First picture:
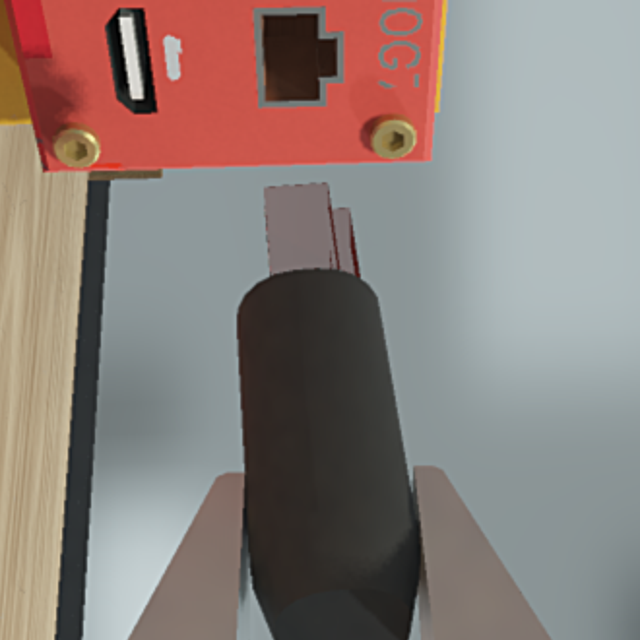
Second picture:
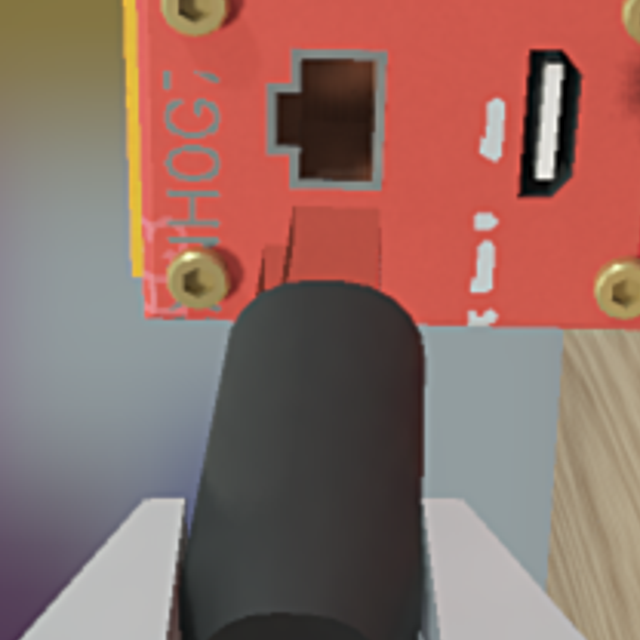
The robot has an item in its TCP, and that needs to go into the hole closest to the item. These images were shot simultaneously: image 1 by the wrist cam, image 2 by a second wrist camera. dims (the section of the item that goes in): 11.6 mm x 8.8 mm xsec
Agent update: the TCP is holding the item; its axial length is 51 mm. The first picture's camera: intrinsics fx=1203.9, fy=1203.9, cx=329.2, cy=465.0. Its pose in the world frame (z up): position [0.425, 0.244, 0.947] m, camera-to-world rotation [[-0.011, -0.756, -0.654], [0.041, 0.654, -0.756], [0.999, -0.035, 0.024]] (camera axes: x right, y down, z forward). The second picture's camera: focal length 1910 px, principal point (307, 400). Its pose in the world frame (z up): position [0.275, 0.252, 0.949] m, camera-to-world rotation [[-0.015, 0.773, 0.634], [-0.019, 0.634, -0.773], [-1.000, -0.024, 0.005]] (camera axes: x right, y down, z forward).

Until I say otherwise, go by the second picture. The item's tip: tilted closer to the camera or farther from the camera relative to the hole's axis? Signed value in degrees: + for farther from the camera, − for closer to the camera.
-1
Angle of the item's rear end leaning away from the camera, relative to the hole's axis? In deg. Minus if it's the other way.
1
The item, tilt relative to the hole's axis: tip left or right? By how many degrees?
3 degrees right
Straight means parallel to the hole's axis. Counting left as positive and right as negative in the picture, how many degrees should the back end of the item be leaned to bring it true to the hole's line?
-3°
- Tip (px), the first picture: (297, 228)
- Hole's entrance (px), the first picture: (291, 58)
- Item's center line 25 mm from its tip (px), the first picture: (316, 398)
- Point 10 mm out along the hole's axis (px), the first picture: (293, 106)
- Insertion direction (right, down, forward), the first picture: [-0.04, -0.77, 0.63]
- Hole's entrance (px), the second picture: (337, 120)
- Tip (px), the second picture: (336, 273)
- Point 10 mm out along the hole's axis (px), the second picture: (337, 162)
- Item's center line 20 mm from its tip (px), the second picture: (322, 408)
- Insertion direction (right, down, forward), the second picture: [0.02, -0.49, 0.87]
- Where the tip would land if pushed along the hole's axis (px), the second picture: (337, 121)
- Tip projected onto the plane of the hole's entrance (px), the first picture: (291, 58)
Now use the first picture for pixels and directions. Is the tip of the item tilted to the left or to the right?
The tip is tilted to the left.
